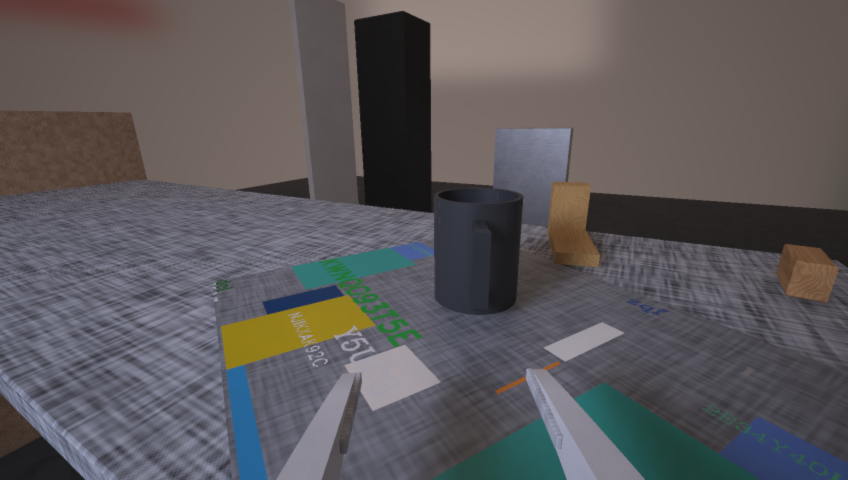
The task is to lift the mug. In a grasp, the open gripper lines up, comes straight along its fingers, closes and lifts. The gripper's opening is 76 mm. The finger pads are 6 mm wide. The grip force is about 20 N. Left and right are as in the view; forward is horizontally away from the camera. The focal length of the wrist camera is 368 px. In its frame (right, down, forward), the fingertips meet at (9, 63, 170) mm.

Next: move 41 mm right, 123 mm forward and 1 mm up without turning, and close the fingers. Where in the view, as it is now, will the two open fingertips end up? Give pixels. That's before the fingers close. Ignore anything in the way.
(440, 272) and (537, 270)

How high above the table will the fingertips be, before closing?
41 mm

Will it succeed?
Yes.
